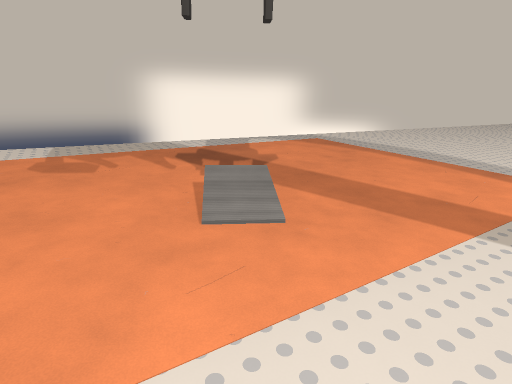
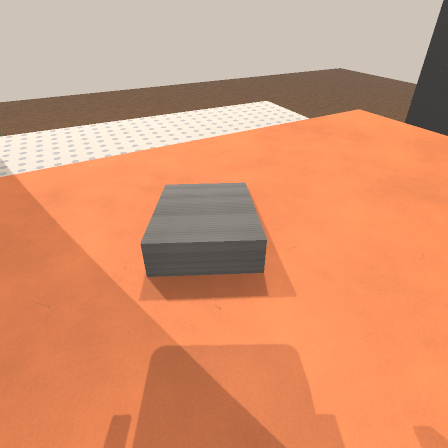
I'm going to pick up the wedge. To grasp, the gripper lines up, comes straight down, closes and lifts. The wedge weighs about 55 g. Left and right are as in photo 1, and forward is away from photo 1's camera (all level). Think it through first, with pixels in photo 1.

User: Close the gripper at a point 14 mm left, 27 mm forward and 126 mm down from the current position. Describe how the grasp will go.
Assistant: Open fingertips: (185, 179) and (242, 180)
Their height above the table: 8 mm
Way in: a finger hits the wedge at (248, 165).
Answer: A finger hits the wedge on the way in.
